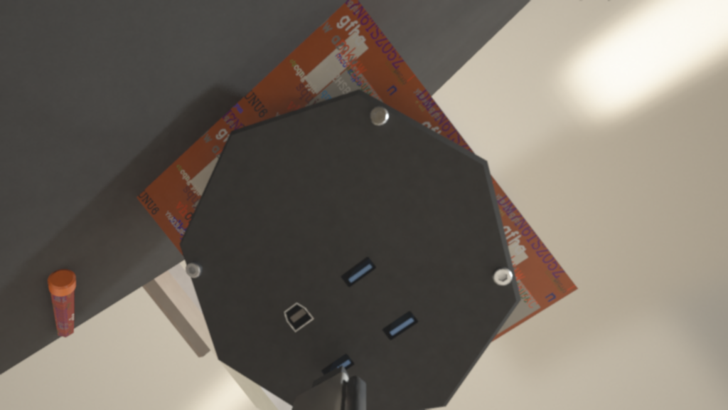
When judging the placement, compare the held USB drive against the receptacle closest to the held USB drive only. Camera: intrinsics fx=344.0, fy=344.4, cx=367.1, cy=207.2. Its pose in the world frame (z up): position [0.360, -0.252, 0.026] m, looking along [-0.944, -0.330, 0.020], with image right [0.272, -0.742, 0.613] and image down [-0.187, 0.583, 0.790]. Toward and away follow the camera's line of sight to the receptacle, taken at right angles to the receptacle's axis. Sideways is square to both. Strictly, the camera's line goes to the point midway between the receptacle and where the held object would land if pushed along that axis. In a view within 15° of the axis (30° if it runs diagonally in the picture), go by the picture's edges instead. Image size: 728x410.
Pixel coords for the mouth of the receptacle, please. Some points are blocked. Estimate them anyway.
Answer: (337,367)
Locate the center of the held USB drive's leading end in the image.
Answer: (330,378)
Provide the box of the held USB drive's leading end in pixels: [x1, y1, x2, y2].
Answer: [313, 364, 348, 391]
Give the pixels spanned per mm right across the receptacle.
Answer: 2.7
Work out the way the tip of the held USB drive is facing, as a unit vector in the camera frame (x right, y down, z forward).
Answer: [0.01, -0.01, 1.00]
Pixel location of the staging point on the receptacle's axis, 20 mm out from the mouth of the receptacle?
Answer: (323,405)
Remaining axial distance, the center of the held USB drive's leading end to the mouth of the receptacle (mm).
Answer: 5 mm
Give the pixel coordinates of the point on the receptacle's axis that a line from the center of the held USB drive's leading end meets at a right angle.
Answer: (334,375)
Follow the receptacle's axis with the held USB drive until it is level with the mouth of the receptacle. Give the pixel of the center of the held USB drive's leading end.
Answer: (334,369)
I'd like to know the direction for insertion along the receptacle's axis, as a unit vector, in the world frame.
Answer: [-0.86, -0.51, 0.00]
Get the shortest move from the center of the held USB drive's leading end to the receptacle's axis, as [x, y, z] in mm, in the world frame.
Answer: [0.8, -1.4, 0.0]
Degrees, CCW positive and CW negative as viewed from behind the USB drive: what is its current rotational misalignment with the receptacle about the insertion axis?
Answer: -9°
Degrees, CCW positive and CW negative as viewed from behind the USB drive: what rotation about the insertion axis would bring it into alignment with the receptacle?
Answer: 9°
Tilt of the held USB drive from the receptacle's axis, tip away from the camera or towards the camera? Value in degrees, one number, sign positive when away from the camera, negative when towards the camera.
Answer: 9
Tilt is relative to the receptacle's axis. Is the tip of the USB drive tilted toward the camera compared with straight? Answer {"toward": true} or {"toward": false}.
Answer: {"toward": false}
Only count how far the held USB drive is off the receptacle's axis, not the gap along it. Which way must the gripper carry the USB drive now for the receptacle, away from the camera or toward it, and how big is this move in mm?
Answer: Toward the camera, 1 mm.
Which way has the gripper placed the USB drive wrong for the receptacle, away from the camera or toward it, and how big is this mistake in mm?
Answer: Away from the camera, 1 mm.
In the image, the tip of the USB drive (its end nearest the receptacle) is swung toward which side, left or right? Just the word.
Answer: left
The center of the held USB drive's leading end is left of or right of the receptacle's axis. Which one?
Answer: Left
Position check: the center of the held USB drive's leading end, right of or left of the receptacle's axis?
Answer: Left
